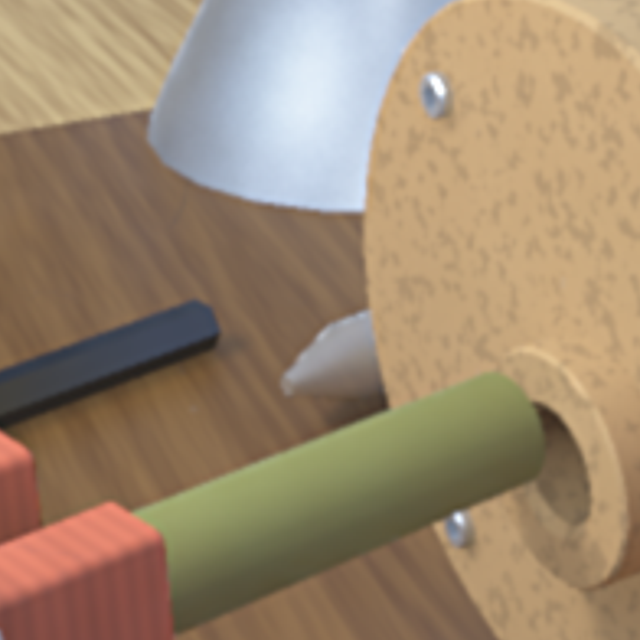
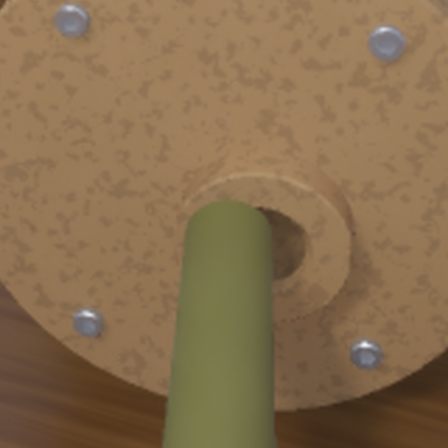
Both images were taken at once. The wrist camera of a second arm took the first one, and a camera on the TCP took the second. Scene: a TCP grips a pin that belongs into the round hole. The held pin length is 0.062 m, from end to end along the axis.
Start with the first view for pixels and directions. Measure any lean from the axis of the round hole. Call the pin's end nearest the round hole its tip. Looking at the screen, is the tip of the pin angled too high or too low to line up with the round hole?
Too high
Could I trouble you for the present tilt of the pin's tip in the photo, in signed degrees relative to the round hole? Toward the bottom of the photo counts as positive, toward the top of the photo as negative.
-4°
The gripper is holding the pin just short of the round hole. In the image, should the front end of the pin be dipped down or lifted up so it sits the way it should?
down
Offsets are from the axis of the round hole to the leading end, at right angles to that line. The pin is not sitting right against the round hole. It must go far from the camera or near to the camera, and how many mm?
Near to the camera, by 1.7 mm.
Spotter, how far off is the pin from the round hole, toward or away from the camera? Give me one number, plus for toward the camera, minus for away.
-1.7 mm
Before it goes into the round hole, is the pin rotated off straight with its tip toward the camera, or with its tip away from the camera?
It's rotated with its tip away from the camera.
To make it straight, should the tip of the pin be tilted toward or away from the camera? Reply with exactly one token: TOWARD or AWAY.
TOWARD
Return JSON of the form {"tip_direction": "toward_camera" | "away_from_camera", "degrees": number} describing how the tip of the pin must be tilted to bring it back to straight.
{"tip_direction": "toward_camera", "degrees": 5}
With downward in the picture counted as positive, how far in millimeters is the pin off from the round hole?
-5.4 mm
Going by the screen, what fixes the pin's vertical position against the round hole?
Bring it lower
